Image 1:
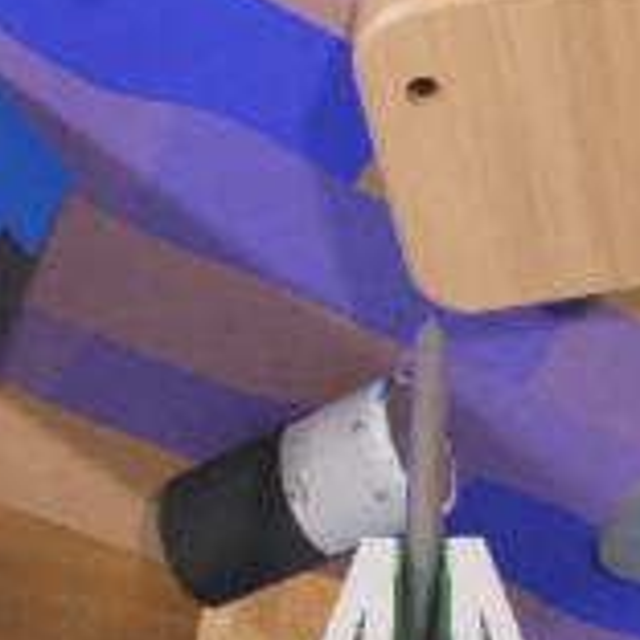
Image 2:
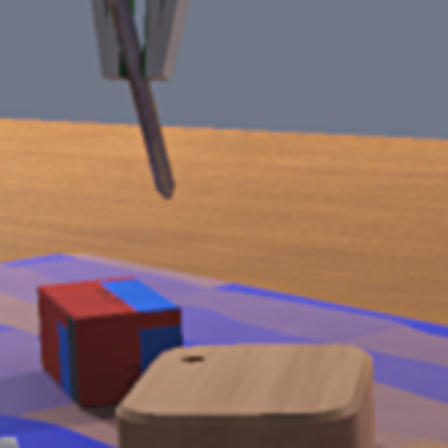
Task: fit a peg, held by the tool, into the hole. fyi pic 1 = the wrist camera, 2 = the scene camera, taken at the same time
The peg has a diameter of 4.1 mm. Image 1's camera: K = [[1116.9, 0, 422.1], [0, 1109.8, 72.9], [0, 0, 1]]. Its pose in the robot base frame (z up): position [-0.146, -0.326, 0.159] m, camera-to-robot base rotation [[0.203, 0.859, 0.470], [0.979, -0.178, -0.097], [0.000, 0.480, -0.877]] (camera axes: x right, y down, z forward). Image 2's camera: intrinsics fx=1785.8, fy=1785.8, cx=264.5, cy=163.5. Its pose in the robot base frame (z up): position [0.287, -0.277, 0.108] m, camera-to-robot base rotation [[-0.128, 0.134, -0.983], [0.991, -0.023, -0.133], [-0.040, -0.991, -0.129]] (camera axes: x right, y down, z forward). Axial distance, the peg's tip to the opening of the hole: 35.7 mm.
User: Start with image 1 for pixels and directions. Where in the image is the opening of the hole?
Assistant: [423, 92]
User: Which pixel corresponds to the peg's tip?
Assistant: [431, 323]
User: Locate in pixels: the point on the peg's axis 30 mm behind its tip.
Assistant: [421, 589]
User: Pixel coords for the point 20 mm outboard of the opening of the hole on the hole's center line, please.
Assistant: [423, 170]
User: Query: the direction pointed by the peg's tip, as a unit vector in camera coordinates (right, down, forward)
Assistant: [0.04, -0.77, 0.64]
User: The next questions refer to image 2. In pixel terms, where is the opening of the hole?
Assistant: [193, 359]
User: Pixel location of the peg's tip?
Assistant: [168, 197]
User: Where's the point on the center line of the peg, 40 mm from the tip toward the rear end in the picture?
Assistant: [121, 13]
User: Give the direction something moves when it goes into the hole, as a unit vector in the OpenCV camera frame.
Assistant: [0.04, 0.99, 0.13]
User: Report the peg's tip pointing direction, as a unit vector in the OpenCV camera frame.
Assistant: [0.19, 0.87, 0.45]
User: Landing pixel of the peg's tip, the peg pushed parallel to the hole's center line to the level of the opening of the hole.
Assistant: [176, 373]
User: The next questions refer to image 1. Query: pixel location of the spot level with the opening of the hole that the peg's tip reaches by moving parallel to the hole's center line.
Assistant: [429, 160]
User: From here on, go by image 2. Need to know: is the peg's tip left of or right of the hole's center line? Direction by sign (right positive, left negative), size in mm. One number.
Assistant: -3.5
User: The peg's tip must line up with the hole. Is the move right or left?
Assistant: Right
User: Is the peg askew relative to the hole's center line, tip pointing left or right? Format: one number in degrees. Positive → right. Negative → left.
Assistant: 10
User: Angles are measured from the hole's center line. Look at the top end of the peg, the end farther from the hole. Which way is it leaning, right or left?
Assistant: Left
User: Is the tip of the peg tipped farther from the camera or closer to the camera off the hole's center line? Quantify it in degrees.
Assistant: Farther, 19°
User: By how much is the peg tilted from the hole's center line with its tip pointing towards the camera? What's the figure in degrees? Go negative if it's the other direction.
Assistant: -19
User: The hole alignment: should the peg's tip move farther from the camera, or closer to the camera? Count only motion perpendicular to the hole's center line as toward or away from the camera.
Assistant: Farther
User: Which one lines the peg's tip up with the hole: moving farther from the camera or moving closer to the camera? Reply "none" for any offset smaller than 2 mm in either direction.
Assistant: Farther
